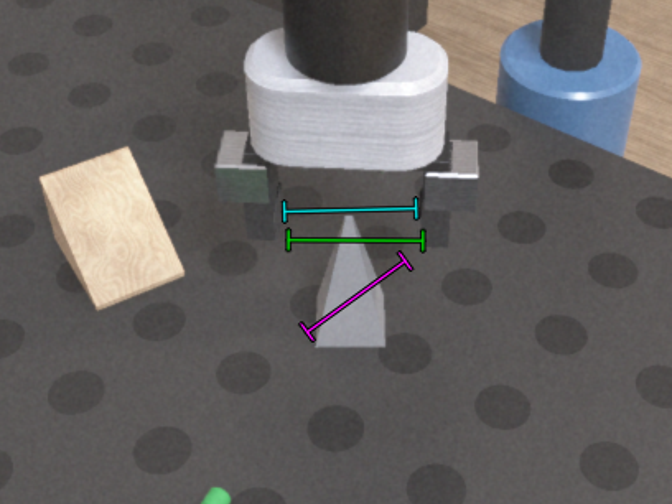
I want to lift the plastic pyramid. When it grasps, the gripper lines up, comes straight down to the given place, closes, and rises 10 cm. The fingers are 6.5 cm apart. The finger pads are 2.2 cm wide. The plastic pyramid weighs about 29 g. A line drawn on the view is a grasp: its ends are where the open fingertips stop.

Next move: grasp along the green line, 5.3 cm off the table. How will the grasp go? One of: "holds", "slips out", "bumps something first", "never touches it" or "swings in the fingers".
holds
